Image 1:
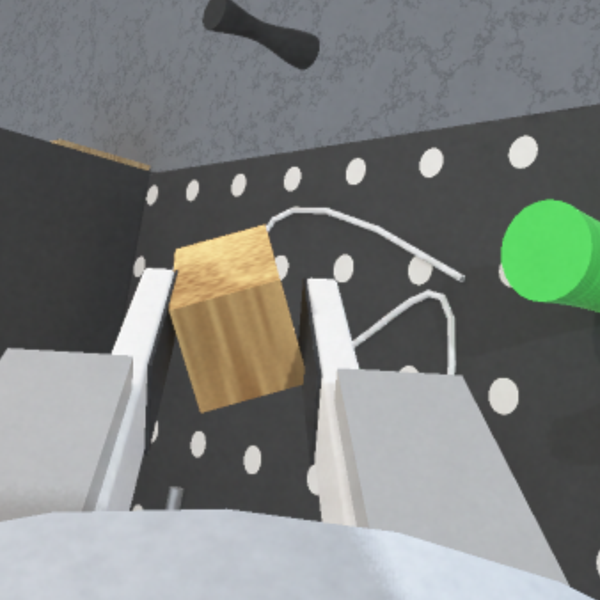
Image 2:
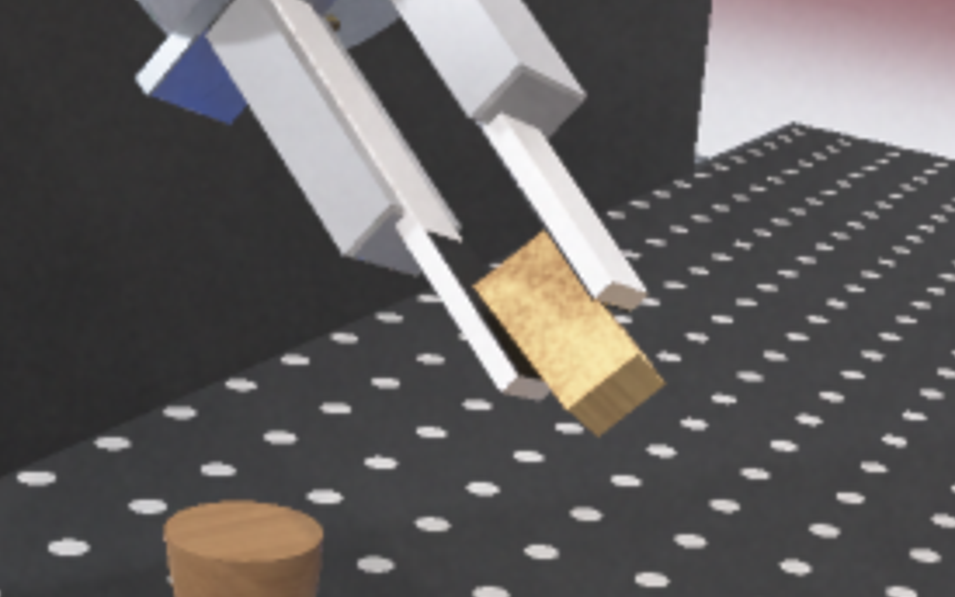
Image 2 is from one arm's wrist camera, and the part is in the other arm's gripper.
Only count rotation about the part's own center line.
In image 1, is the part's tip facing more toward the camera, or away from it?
Away
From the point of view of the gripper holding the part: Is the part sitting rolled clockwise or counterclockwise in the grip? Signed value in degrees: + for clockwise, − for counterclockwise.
-19
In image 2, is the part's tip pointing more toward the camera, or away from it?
Toward
